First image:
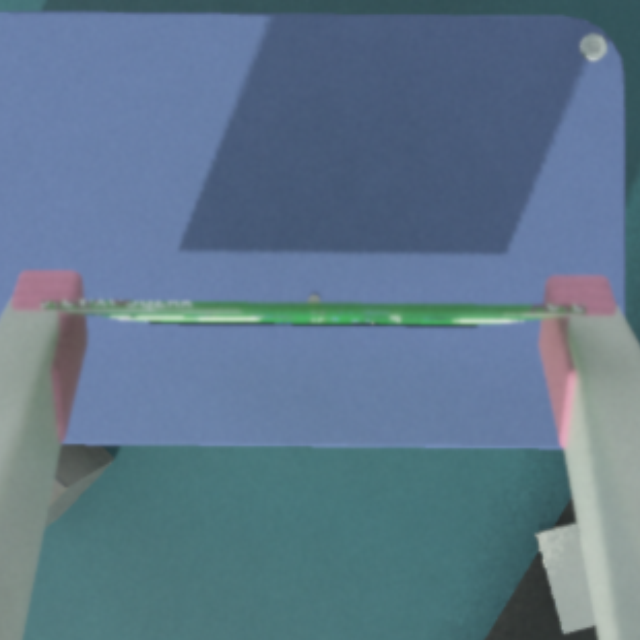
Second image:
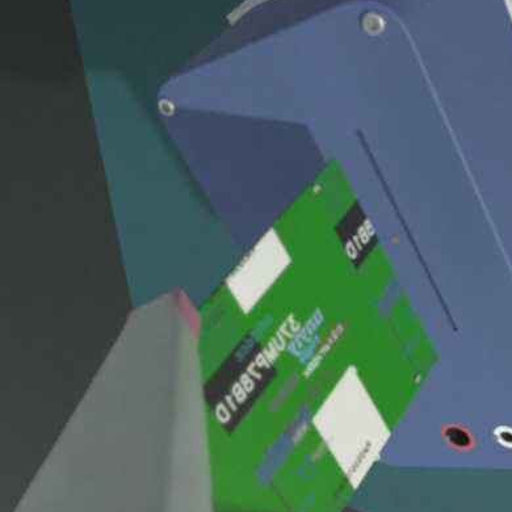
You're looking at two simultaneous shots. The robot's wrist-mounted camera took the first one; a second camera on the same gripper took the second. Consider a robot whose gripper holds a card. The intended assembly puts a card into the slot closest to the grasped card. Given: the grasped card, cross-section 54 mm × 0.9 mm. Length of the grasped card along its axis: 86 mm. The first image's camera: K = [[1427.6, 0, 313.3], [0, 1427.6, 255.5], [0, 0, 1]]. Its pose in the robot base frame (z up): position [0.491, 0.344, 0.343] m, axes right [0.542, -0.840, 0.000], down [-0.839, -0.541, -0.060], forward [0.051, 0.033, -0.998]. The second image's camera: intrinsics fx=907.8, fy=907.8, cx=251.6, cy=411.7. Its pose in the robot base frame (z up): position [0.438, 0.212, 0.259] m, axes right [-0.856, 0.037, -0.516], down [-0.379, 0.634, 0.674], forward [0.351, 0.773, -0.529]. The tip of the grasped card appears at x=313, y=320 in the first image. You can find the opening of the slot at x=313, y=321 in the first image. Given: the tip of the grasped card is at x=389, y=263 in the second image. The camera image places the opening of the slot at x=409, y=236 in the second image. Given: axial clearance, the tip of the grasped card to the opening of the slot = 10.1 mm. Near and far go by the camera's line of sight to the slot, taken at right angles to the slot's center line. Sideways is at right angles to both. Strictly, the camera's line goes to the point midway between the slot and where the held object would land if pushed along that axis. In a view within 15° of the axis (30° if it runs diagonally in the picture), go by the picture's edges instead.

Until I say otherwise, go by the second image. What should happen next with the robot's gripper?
It's lined up and straight, so guide it straight in.
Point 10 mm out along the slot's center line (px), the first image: x=313, y=320
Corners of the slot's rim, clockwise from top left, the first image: x=155, y=316, x=472, y=318, x=472, y=327, x=155, y=324
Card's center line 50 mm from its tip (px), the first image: x=313, y=314
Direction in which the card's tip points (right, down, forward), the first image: [0.00, 0.06, 1.00]
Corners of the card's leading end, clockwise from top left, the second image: x=335, y=162, x=339, y=161, x=436, y=352, x=433, y=352
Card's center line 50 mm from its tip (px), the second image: x=275, y=417
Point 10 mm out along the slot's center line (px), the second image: x=389, y=262
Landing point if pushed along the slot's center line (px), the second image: x=408, y=236
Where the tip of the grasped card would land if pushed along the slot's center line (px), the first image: x=313, y=321
